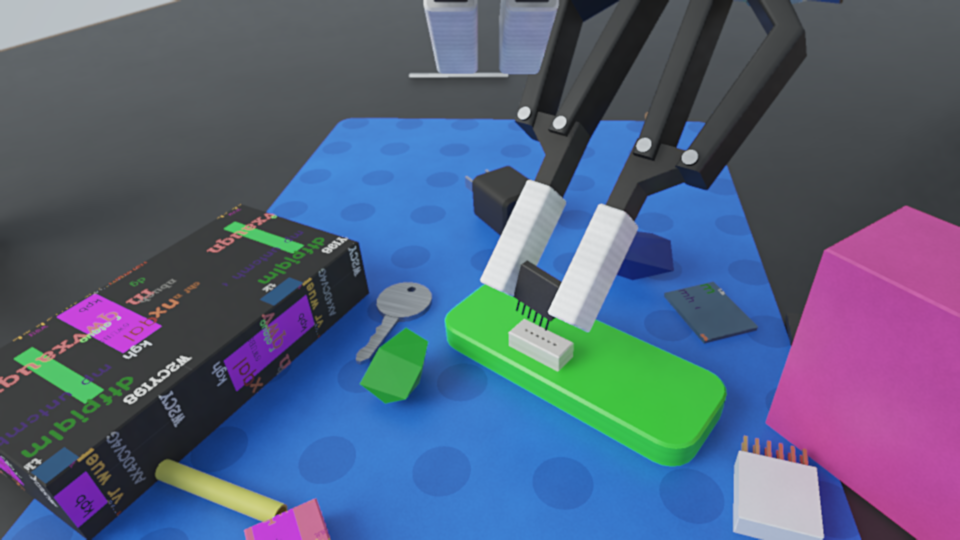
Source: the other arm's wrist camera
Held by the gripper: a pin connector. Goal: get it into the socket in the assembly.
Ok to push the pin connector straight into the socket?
No. Tilt the pin connector's tail end 11.3° left and 2.4° away from the camera, pivoting on its leading end. Move the pin connector 3 mm right and 5 mm away from the camera. Then push it straight in.
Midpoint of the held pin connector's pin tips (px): (531, 320)
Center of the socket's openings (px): (540, 337)
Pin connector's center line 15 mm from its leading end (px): (539, 288)
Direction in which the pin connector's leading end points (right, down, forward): [-0.14, 0.76, 0.63]
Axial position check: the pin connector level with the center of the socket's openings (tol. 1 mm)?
No
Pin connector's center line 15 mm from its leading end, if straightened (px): (530, 286)
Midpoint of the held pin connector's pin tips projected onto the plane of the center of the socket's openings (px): (531, 346)
